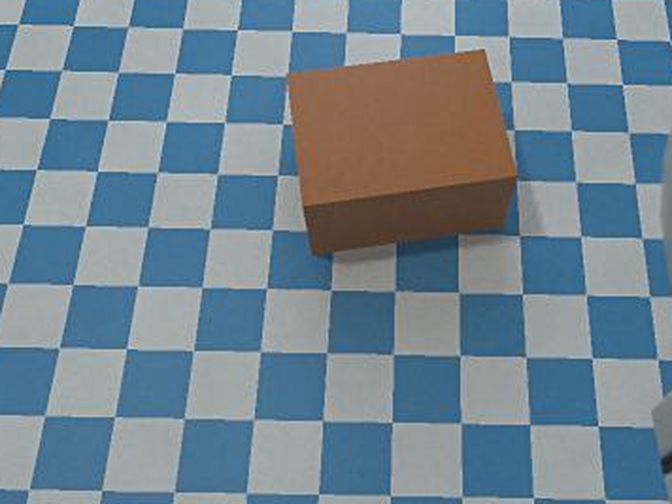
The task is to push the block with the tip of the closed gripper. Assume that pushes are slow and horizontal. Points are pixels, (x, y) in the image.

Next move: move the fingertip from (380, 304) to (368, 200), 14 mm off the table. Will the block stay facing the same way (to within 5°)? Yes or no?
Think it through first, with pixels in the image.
In the image, it goes mostly up.
The center of mass is at (397, 152). Projected to the push's height, it's at (397, 161).
The push's line passes left of the center of mass.
Pushing up, left of the center of mass, turns it clockwise.
Answer: No
